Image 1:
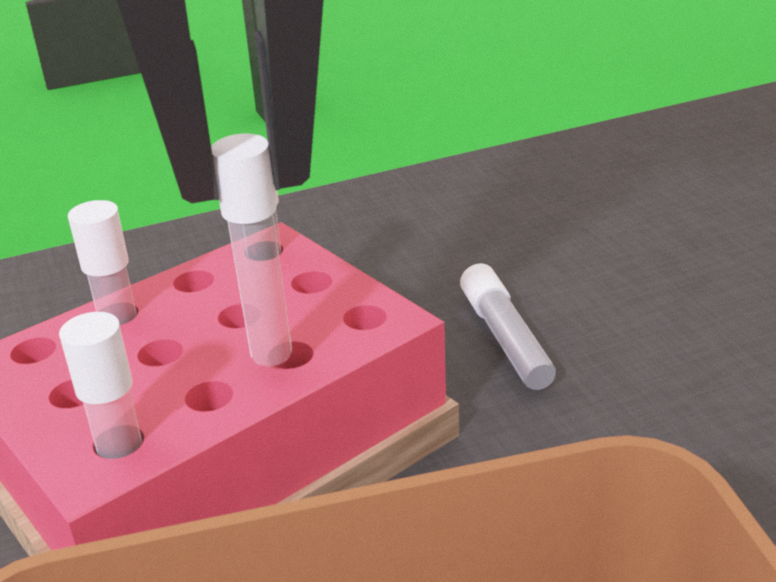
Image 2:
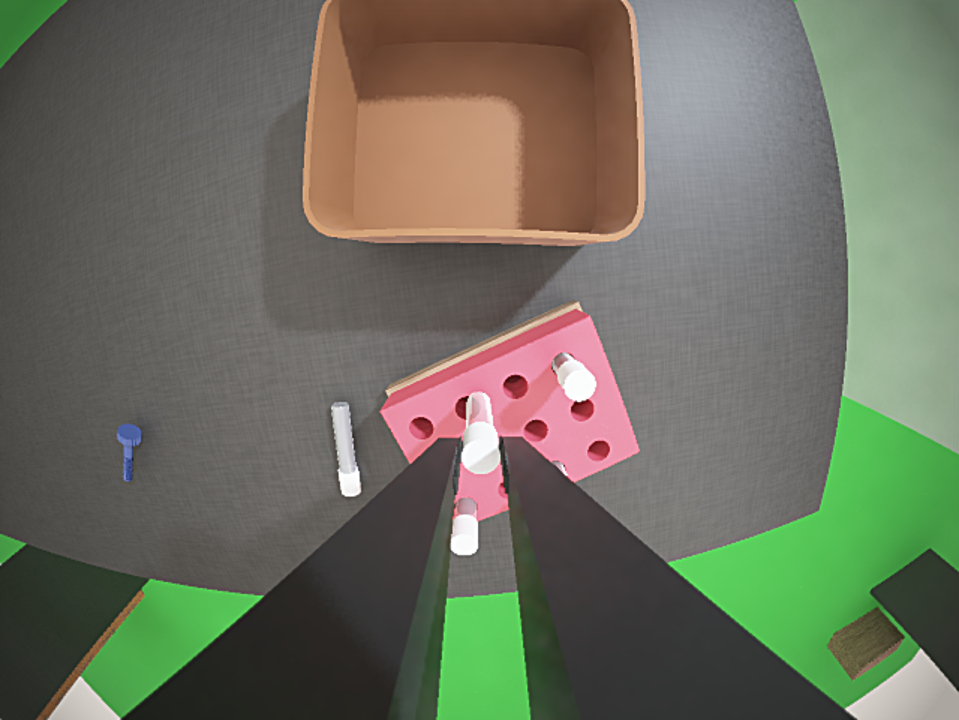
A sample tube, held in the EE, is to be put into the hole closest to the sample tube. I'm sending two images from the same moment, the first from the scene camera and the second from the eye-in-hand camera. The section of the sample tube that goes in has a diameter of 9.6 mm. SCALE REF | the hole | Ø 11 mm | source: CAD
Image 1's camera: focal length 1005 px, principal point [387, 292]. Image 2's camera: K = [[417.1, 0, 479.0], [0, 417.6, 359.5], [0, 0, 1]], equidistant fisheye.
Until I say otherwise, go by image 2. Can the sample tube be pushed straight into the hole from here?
No. Shift the sample tube 0.46 cm left and 0.45 cm farther from the camera. Then slide it straight in.

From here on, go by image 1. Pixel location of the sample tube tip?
[271, 354]

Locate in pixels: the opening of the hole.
[290, 354]

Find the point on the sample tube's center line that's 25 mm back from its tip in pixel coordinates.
[257, 264]

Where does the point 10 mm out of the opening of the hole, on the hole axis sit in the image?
[286, 320]

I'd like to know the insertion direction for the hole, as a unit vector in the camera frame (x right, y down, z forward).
[0.05, 0.84, 0.55]

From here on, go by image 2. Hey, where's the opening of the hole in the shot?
[467, 408]

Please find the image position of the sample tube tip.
[478, 402]

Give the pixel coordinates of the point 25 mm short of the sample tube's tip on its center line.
[479, 423]

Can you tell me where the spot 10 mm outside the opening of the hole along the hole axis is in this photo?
[466, 416]

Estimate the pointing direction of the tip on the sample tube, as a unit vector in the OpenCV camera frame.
[-0.02, -0.21, 0.98]

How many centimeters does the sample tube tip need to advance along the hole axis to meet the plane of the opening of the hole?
0.43 cm

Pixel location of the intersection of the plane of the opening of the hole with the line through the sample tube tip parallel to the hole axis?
[478, 398]

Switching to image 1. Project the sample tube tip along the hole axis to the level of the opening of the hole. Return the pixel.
[273, 369]
